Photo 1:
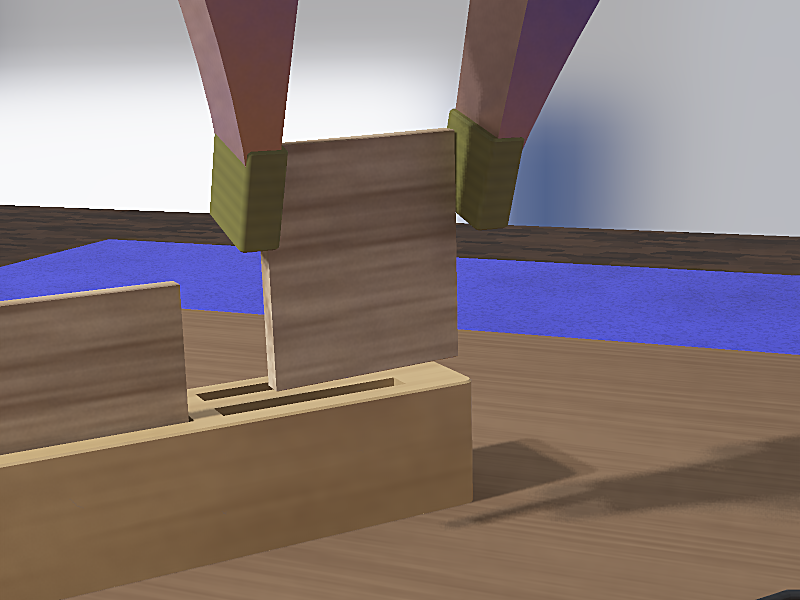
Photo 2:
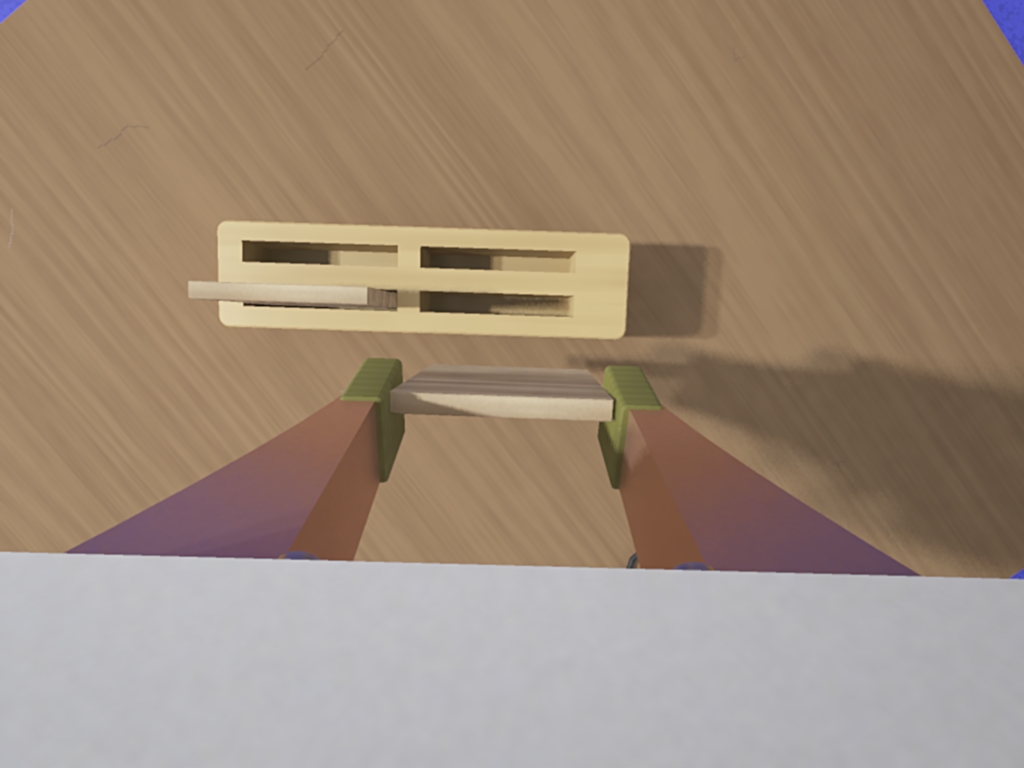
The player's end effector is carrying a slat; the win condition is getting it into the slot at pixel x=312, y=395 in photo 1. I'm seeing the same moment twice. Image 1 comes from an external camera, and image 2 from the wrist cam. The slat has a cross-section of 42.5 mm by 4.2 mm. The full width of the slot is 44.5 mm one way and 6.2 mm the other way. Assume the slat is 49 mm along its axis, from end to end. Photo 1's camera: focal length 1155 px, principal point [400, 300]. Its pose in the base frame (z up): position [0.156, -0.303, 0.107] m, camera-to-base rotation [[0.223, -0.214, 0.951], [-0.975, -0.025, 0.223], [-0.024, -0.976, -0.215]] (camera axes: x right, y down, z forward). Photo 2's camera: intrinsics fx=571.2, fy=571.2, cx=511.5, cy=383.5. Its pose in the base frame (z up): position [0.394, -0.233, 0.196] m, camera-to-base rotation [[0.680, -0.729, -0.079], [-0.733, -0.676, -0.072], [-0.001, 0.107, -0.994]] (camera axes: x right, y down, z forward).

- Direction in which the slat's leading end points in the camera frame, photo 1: [0.03, 0.97, 0.26]
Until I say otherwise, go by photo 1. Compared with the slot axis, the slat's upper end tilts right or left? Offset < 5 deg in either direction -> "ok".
ok
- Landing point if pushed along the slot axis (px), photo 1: [367, 415]
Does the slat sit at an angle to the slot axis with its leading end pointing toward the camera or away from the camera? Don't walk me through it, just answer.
Away
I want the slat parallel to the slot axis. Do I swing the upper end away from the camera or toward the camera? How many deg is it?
Away, 2 deg
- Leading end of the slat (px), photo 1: [366, 371]
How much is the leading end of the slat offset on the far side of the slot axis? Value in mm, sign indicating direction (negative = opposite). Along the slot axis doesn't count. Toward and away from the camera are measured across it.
-16
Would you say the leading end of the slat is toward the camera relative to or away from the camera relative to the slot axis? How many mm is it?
Toward, 16 mm
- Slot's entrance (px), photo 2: [496, 303]
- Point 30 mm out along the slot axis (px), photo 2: [493, 299]
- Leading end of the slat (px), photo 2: [509, 374]
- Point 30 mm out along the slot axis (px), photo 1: [307, 264]
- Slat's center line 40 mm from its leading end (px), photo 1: [359, 182]
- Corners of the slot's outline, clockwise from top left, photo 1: [213, 408], [393, 377], [406, 383], [223, 415]
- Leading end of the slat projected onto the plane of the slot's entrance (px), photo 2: [509, 371]
